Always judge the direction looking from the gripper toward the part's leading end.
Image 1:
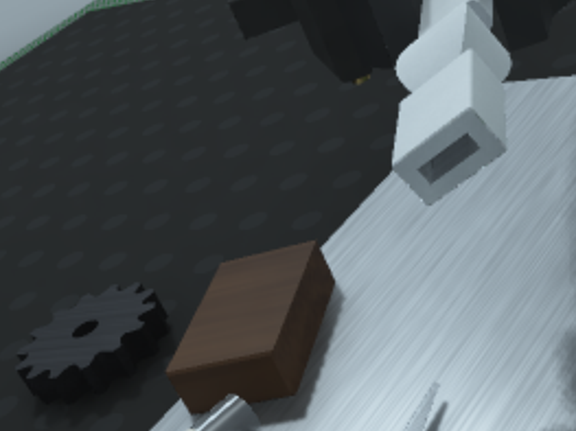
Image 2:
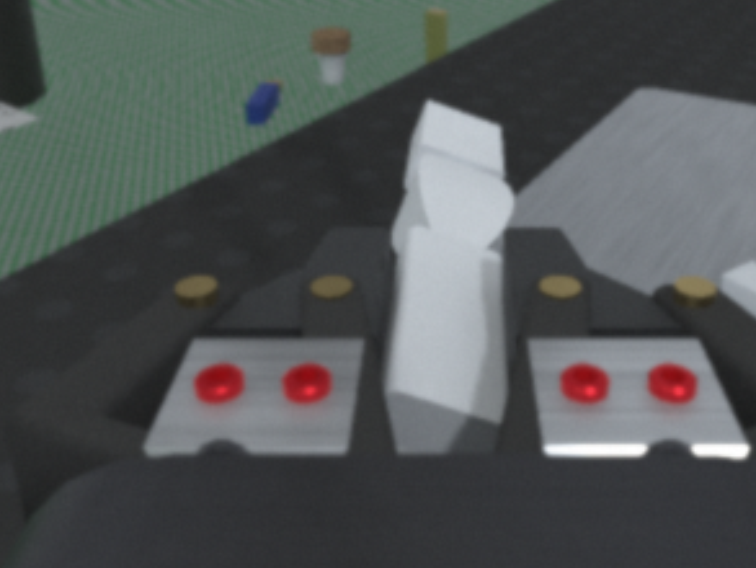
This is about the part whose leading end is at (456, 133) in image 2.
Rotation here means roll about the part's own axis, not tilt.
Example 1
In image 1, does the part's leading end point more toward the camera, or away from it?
Toward

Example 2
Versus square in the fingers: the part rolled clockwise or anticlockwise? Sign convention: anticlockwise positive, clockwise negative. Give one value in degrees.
-21

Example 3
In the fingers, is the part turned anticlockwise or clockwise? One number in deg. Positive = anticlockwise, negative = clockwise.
-21
